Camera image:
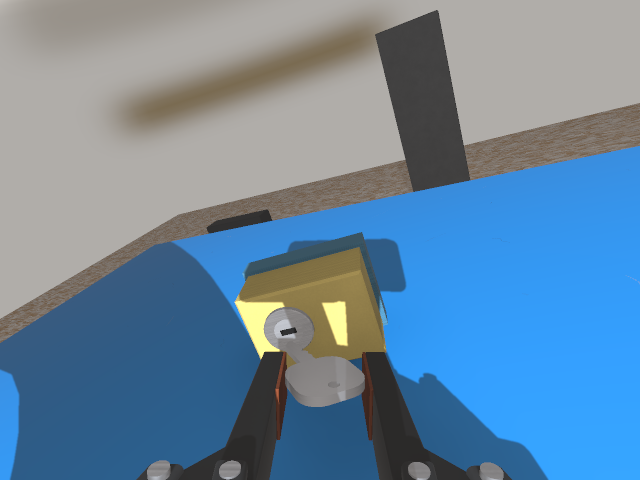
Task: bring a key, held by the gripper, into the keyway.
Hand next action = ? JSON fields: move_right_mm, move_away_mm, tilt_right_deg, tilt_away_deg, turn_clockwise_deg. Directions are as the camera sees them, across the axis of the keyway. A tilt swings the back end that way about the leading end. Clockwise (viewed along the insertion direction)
{"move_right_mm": -1.9, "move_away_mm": -2.8, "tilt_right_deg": -25, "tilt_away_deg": 21, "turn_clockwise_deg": -18}
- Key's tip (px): (290, 344)
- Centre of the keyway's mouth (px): (288, 331)
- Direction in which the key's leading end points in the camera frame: [-0.43, -0.12, 0.90]
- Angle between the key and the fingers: 26°
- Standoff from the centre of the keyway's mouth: 4.4 mm
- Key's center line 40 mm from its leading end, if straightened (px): (272, 420)
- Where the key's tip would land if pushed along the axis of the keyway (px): (291, 337)
